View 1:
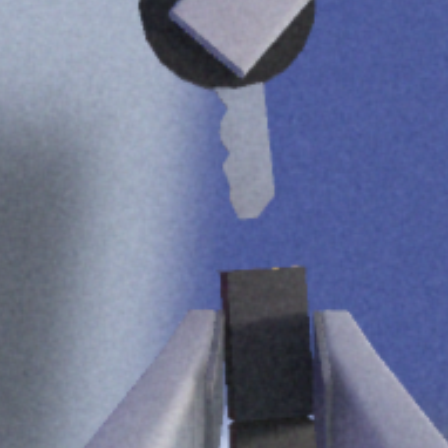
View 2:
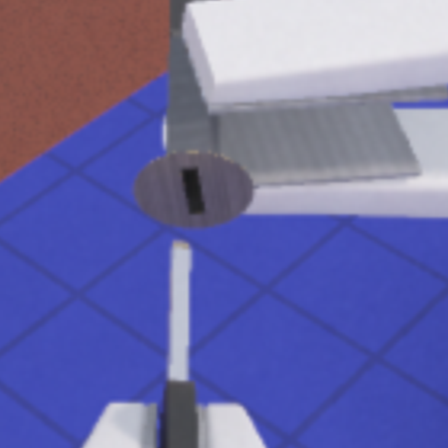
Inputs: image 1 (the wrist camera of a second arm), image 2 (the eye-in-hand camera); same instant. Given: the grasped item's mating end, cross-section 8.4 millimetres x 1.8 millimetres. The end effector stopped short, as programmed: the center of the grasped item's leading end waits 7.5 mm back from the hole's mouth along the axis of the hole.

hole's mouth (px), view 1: [262, 269]
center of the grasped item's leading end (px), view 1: [248, 218]
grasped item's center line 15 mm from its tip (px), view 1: [238, 118]
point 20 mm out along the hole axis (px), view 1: [253, 133]
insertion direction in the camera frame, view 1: [0.06, 0.98, -0.21]
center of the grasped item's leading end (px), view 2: [179, 248]
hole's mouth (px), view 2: [193, 190]
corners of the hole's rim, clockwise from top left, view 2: [180, 168], [197, 166], [206, 213], [189, 214]
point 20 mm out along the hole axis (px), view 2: [191, 332]
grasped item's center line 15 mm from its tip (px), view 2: [176, 361]
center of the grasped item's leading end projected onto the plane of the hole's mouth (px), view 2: [180, 198]
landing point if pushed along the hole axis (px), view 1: [251, 269]
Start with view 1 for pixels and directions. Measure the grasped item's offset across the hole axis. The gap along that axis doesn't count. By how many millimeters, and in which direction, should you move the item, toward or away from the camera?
1 mm toward the camera
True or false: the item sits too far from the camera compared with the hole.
True
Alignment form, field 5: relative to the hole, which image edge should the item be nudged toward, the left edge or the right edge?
Right edge
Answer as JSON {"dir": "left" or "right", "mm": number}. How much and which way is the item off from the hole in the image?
{"dir": "left", "mm": 2}
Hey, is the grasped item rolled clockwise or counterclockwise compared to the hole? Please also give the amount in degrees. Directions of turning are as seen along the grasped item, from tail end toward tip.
12 deg clockwise
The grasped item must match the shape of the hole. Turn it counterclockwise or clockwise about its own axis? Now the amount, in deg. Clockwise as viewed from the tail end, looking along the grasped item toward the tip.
12 deg counterclockwise
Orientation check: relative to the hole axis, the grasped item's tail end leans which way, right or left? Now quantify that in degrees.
2 deg left
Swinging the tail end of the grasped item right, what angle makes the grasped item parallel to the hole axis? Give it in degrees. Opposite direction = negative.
2
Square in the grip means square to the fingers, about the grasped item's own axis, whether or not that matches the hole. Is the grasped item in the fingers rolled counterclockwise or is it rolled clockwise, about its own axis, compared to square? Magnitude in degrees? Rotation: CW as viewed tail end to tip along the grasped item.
4 deg clockwise
